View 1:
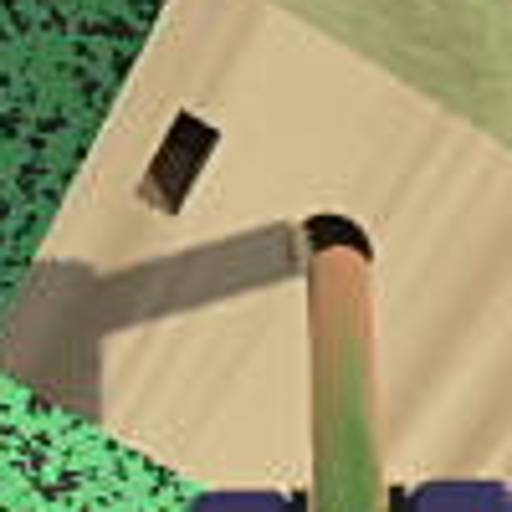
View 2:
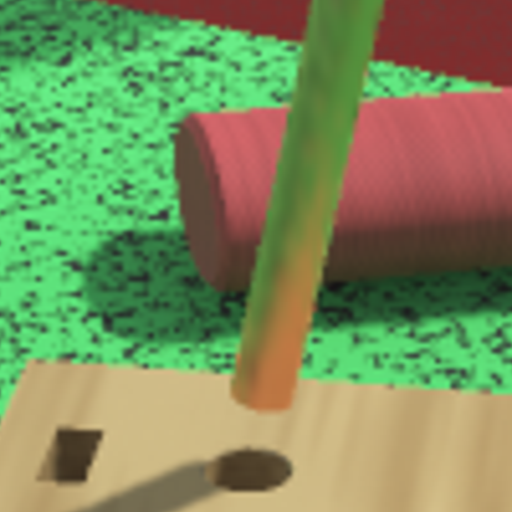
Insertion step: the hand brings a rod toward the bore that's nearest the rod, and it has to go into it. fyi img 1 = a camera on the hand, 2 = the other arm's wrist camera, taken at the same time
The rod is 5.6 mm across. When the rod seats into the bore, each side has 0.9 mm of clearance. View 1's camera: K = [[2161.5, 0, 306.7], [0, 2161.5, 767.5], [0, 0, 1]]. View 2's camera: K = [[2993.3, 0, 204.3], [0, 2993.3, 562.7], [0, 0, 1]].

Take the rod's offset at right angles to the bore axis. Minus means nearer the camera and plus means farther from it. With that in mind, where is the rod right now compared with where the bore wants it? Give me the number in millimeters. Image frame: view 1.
-1.4 mm
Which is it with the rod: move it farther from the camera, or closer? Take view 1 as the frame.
Move it farther from the camera, 1.4 mm.
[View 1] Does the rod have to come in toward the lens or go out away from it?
out
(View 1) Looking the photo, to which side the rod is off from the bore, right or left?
Right
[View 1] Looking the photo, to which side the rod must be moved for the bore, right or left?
Left
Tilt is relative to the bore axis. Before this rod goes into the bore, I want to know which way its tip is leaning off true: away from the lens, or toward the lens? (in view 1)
Toward the lens
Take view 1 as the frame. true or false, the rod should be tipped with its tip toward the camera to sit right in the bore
false
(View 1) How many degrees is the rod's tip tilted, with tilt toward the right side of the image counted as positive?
-10°
